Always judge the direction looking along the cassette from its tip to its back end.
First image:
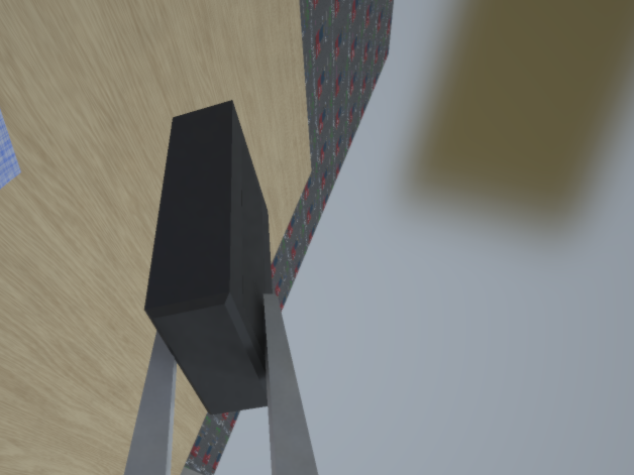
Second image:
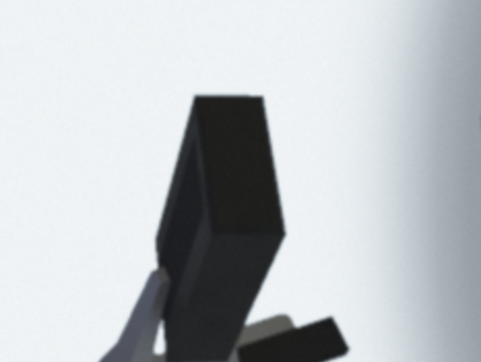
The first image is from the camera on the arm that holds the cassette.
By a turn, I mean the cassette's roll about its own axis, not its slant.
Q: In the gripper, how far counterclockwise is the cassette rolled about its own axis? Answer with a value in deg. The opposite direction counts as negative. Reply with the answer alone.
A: -18

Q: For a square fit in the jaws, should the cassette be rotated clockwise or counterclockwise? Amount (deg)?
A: counterclockwise, 18°
